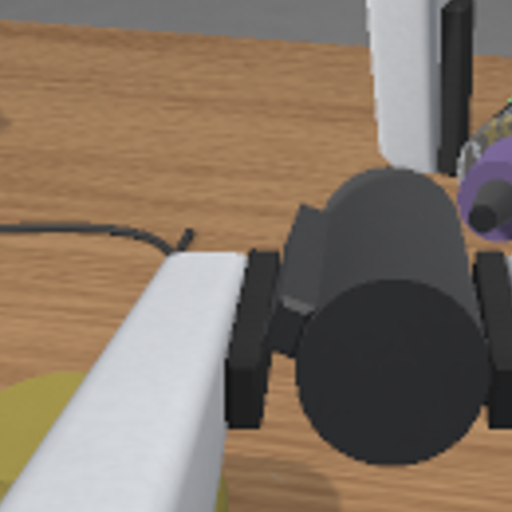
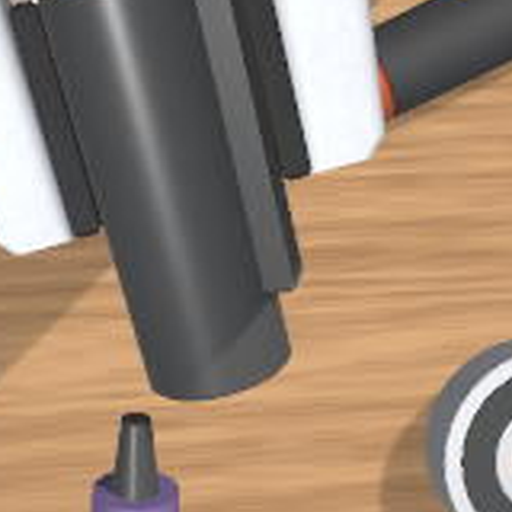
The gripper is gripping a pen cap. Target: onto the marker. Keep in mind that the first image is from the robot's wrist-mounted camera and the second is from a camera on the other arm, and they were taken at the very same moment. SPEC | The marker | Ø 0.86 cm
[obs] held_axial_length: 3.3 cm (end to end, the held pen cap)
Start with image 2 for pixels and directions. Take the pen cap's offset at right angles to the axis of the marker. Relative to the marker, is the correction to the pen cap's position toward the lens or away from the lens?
Toward the lens
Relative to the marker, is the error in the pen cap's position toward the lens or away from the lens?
Away from the lens
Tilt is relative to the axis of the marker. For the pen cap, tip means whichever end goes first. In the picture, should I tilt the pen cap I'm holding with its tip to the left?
Yes
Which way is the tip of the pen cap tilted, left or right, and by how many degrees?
Right, 16 degrees
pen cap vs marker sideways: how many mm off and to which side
7.2 mm, right
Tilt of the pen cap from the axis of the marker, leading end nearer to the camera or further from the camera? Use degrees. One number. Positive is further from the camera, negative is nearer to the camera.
1
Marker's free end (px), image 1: [482, 219]
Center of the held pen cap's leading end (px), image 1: [389, 236]
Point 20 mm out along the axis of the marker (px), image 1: [428, 281]
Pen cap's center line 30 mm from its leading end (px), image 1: [392, 357]
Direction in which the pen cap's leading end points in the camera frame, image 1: [-0.04, -0.11, 0.99]
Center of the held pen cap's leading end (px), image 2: [220, 368]
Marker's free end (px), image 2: [136, 418]
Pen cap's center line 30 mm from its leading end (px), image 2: [128, 16]
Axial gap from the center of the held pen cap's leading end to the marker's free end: 0.42 cm
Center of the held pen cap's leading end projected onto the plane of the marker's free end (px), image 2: [218, 412]
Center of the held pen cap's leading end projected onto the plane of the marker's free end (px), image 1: [402, 224]
